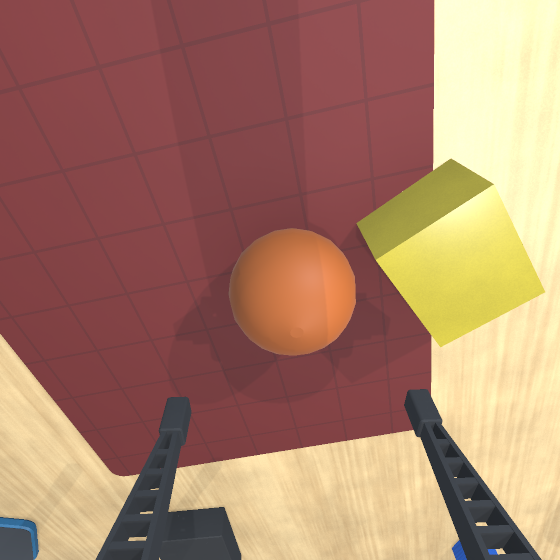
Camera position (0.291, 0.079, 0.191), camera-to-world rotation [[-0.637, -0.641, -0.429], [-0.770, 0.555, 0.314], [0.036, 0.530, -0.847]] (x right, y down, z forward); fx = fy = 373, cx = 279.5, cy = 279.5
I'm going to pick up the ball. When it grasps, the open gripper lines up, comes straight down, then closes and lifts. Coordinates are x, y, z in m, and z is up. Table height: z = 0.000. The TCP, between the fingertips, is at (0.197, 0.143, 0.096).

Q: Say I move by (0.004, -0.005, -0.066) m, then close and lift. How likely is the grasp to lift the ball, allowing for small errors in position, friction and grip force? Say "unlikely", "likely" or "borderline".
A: likely

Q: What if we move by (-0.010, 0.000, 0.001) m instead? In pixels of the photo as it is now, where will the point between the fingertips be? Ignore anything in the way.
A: (314, 414)

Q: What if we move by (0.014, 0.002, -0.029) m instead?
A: (269, 332)
